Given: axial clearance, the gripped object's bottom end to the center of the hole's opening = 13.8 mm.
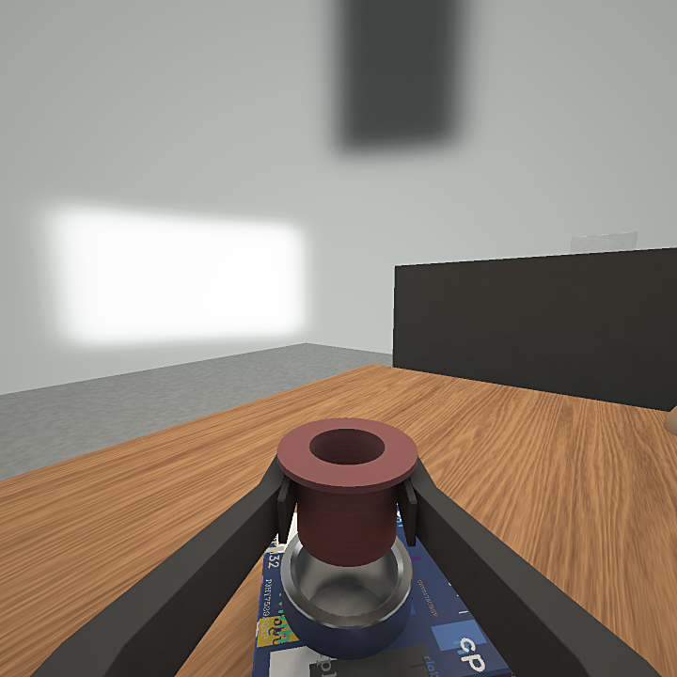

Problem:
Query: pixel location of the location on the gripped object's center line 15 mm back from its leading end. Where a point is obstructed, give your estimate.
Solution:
[346, 482]
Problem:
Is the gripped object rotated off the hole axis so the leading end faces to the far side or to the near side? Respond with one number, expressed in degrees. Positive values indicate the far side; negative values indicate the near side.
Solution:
0
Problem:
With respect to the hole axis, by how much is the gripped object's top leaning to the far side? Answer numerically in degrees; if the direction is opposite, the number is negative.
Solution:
0
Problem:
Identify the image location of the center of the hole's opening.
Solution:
[346, 559]
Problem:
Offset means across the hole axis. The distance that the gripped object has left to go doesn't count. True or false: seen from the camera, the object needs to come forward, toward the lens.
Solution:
False
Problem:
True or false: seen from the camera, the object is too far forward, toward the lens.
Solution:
True
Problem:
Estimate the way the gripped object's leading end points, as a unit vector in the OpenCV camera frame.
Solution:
[0.00, 0.99, 0.14]
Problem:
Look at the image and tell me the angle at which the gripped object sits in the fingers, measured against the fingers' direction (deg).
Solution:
90
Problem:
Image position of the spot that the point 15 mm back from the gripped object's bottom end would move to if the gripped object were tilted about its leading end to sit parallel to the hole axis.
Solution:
[346, 482]
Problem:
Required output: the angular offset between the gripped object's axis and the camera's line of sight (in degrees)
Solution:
51
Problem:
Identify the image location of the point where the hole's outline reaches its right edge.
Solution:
[397, 560]
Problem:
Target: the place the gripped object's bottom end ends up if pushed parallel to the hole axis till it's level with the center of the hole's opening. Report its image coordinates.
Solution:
[346, 562]
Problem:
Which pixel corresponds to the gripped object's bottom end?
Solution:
[346, 524]
